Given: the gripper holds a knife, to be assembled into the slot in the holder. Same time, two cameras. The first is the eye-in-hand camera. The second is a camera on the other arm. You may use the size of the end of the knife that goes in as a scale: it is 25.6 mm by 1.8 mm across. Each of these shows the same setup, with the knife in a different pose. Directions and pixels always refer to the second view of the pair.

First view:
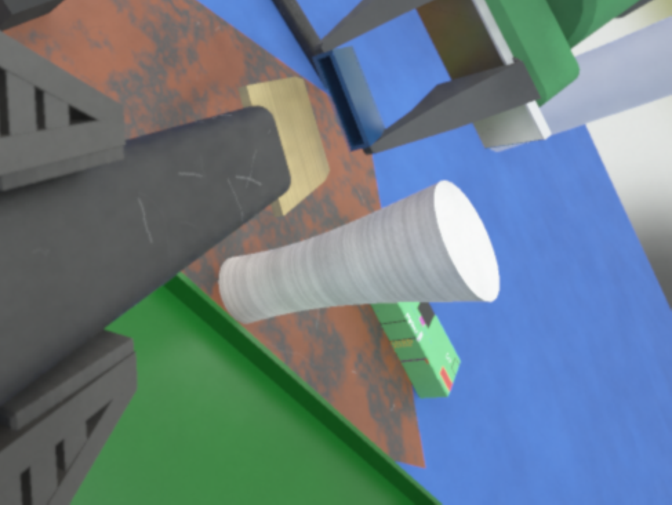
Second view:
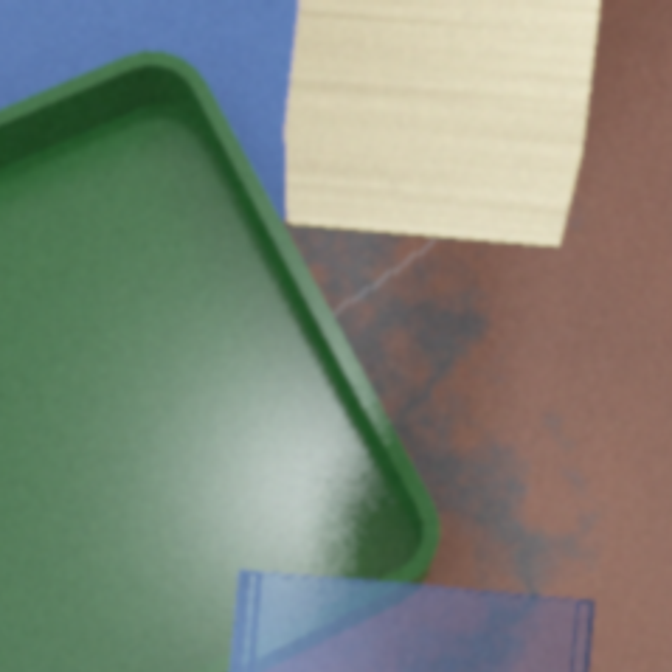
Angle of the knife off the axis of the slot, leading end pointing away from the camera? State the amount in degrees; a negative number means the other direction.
1
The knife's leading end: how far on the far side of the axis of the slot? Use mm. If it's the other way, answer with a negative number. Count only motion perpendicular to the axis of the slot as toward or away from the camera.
0.8
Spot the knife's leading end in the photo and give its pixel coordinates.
(422, 235)

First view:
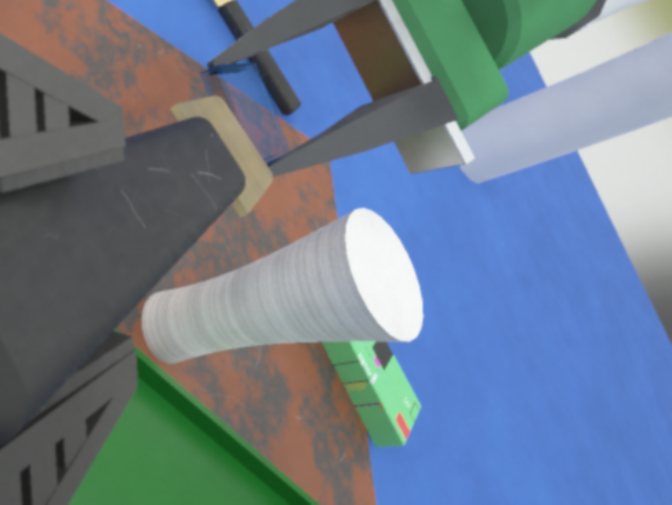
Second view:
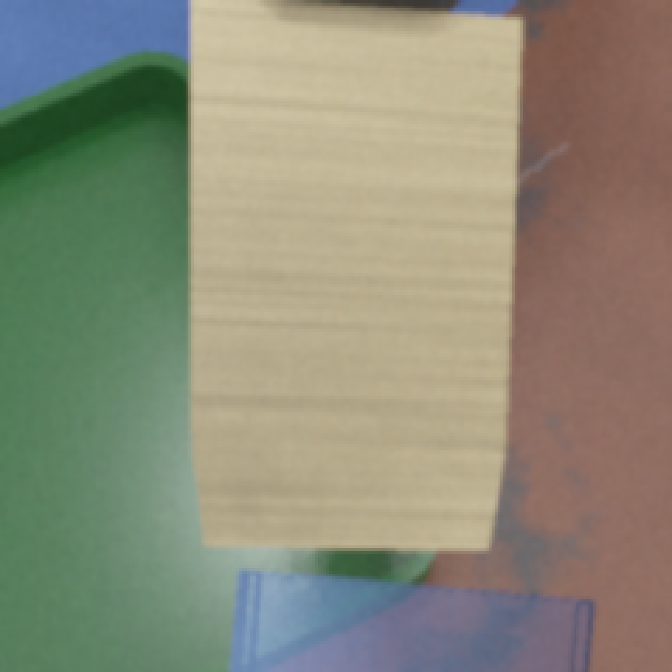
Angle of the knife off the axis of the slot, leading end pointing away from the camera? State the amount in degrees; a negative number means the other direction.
10
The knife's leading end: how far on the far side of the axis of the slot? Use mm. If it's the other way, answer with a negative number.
-3.6
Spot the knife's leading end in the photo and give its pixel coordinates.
(348, 547)

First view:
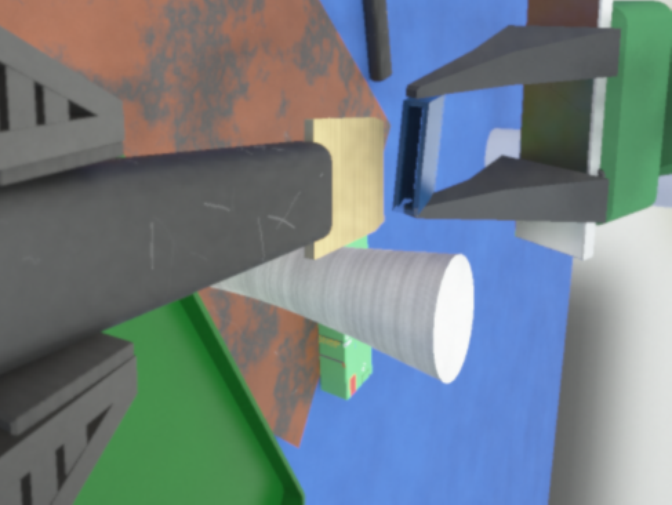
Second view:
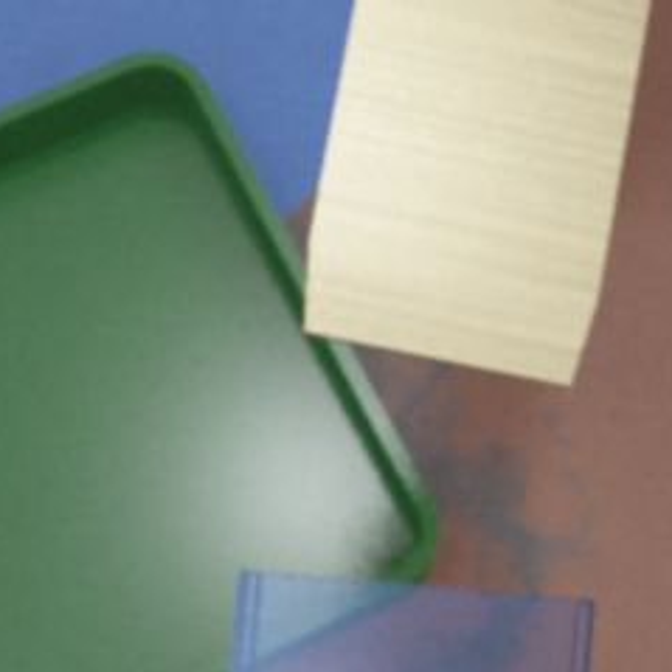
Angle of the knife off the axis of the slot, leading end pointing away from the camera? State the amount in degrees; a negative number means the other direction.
-5
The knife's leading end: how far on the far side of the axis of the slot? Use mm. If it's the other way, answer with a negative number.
2.7
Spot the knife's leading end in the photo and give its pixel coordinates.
(438, 359)

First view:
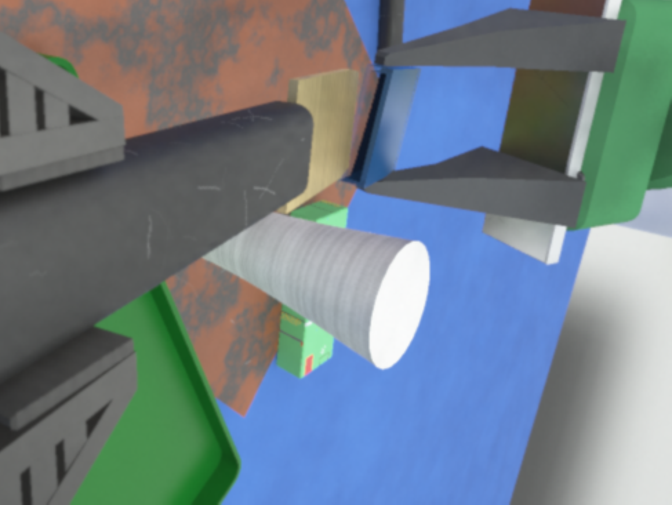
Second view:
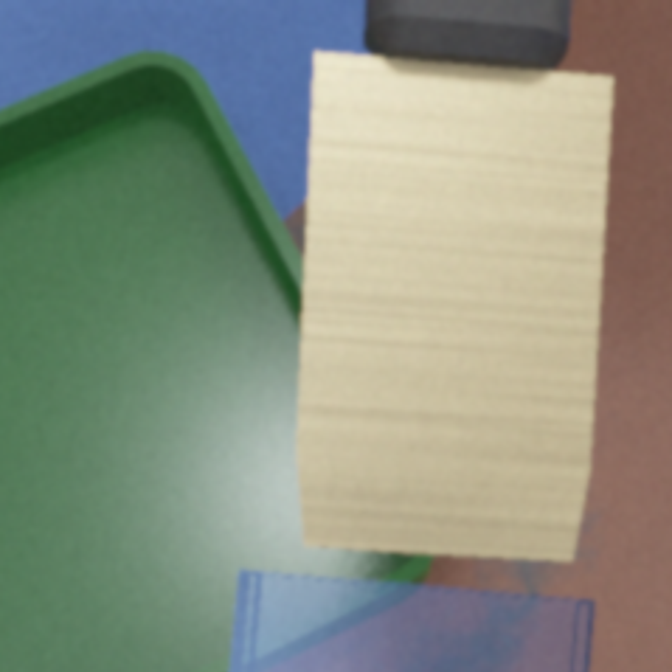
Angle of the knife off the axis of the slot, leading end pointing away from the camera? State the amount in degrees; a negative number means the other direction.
2
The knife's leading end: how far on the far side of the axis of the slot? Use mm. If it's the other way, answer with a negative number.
2.5
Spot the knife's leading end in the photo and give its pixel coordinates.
(438, 553)

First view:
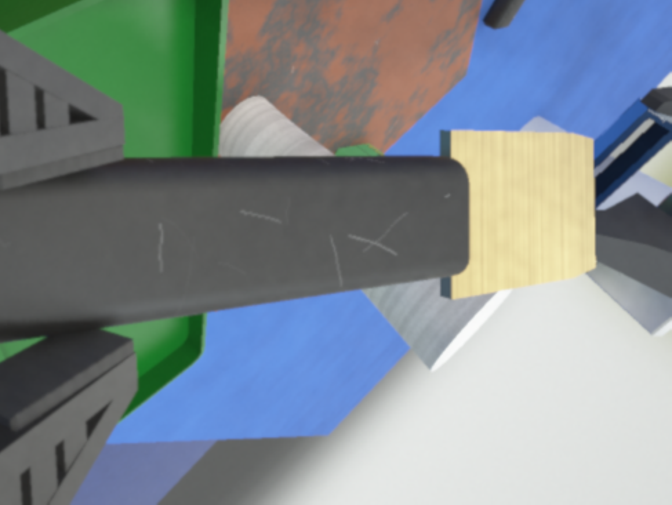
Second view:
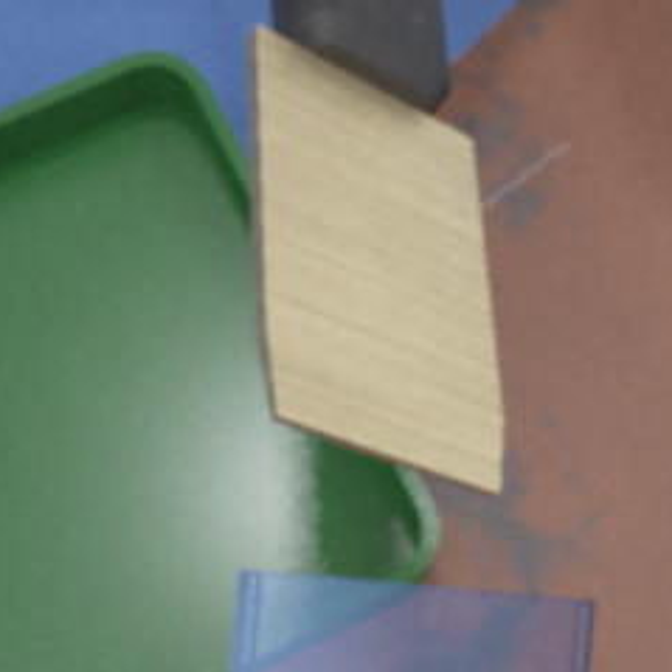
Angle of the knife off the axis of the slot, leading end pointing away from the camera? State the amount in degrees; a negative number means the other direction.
-24
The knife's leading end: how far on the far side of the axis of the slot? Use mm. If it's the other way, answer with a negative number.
-0.2
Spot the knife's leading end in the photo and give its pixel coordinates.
(391, 458)
